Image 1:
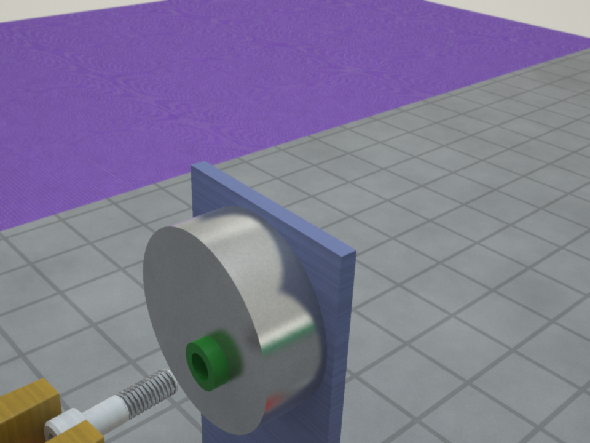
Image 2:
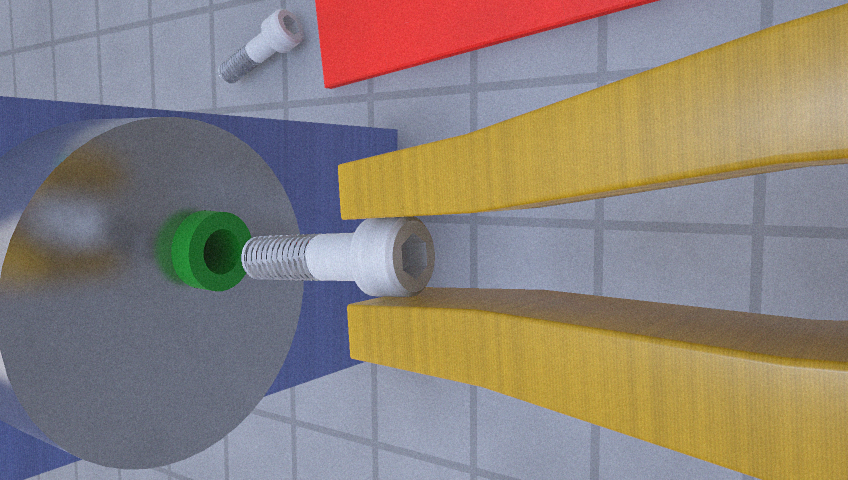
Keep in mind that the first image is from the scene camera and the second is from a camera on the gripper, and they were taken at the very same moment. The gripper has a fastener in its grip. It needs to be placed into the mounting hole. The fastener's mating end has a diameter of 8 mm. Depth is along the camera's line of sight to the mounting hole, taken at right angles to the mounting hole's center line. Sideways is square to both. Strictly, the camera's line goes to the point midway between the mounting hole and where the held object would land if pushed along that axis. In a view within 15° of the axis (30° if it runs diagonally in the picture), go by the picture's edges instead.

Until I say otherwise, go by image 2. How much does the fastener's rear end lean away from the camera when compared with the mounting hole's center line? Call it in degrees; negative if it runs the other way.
-2
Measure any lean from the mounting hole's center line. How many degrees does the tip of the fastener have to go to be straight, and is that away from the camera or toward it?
2°, toward the camera
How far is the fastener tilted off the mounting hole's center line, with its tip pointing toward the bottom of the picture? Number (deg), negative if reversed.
+6
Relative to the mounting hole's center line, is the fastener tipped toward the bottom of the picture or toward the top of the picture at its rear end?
Up
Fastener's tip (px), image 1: (169, 380)
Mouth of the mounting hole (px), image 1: (199, 367)
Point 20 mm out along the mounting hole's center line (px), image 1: (137, 397)
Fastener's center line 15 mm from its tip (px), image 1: (124, 406)
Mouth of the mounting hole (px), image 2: (222, 251)
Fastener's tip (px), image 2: (257, 257)
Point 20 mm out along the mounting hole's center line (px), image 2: (299, 261)
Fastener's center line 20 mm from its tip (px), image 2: (340, 256)
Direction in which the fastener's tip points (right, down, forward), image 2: [-0.81, 0.02, 0.59]
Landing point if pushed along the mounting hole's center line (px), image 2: (221, 253)
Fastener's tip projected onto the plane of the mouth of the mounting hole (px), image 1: (199, 366)
